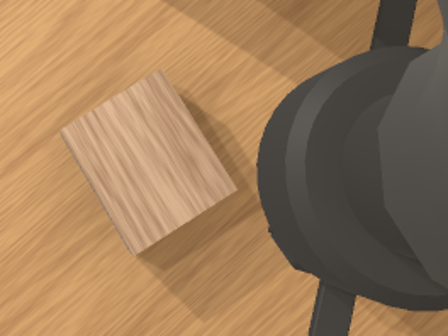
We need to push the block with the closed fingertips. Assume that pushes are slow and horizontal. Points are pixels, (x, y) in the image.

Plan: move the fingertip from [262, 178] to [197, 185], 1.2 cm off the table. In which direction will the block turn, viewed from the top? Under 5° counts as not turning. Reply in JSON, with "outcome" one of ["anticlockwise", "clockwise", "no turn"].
{"outcome": "clockwise"}

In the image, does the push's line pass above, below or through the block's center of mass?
Below it

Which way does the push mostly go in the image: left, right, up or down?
left
